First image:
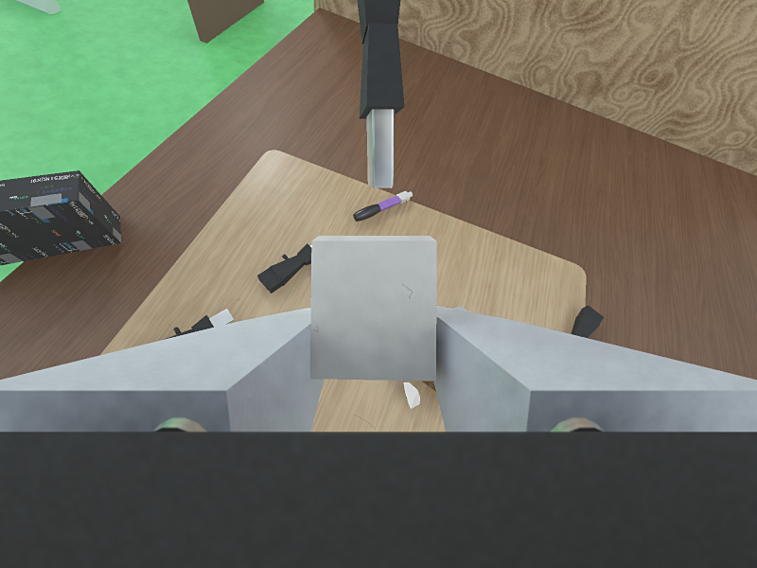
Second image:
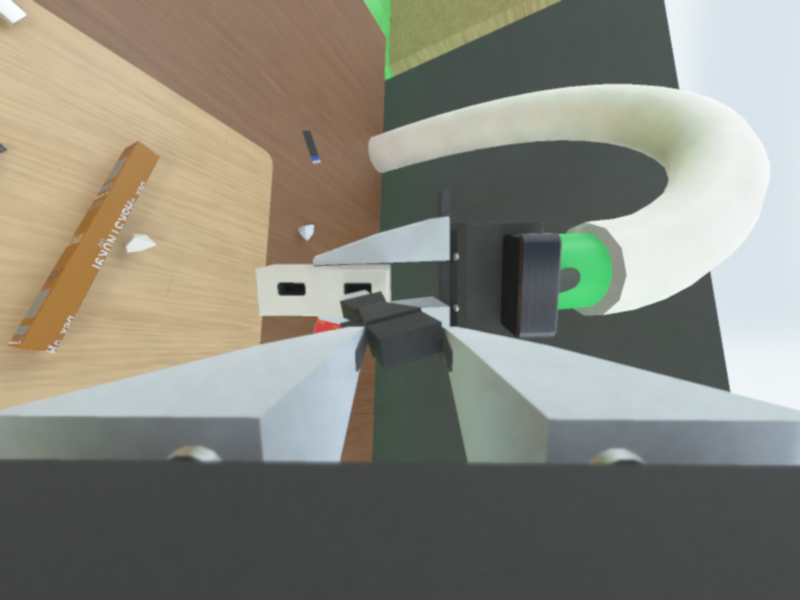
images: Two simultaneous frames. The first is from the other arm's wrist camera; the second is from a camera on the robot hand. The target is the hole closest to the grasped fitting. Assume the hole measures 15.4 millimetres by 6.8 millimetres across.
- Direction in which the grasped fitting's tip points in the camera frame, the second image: [-0.35, -0.19, 0.92]
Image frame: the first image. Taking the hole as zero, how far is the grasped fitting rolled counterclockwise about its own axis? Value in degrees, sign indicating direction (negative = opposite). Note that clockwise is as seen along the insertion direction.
10
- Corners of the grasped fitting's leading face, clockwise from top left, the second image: (341, 295), (365, 290), (366, 299), (342, 305)
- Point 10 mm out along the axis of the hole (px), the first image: (386, 209)
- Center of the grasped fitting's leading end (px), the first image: (379, 186)
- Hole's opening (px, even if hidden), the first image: (385, 245)
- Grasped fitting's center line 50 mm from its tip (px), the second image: (382, 320)
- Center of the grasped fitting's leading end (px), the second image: (354, 297)
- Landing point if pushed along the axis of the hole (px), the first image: (379, 245)
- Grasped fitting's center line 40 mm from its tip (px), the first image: (378, 7)
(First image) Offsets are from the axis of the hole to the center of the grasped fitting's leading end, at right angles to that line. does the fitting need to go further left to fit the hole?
no
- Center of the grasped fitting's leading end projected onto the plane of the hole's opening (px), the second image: (358, 292)
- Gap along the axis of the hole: 16.5 mm
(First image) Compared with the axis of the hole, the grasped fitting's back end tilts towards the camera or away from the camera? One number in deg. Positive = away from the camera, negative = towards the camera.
-21
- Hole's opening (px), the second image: (357, 289)
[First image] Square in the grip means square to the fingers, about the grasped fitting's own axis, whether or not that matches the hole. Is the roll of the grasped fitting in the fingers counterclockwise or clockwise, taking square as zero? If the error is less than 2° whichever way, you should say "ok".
Counterclockwise
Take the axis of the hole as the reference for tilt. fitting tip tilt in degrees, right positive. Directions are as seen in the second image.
-21
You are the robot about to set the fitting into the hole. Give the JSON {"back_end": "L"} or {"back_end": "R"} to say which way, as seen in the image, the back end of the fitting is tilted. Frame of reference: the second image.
{"back_end": "R"}
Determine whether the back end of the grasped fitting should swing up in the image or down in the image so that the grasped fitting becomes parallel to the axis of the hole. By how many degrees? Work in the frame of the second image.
0°
